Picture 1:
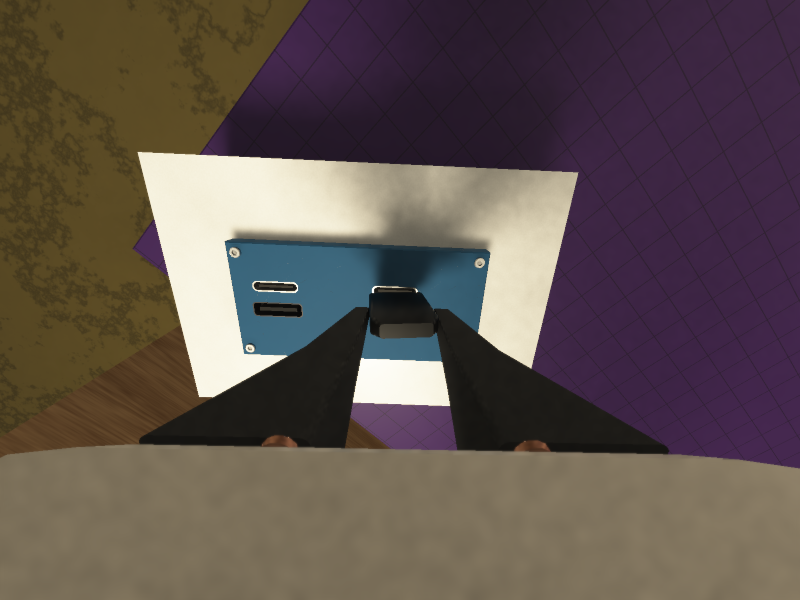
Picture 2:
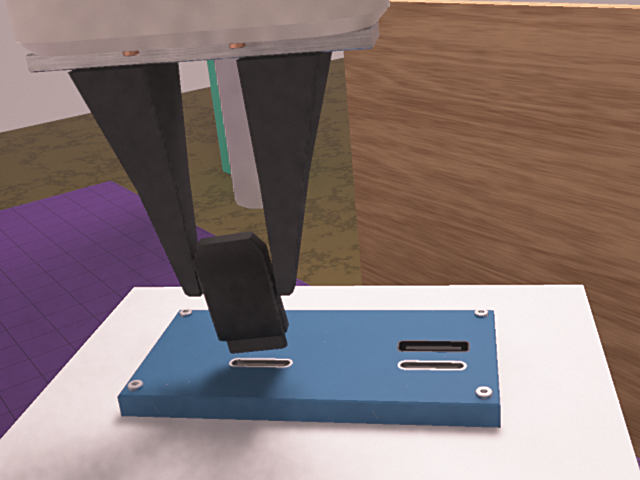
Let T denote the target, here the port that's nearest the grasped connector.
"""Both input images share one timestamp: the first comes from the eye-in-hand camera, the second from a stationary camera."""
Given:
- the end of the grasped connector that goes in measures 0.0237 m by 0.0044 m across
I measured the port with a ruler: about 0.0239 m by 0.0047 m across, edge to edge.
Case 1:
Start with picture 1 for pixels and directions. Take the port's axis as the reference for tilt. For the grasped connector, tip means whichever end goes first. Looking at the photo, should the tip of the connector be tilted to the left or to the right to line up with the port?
To the right.

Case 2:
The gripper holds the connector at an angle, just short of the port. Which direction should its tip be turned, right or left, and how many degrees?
Right, 6 degrees

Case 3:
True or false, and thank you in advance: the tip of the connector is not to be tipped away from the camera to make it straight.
True

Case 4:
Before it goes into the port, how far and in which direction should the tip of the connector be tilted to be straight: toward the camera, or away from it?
5° toward the camera

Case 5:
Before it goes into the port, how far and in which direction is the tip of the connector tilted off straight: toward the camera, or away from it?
5° away from the camera
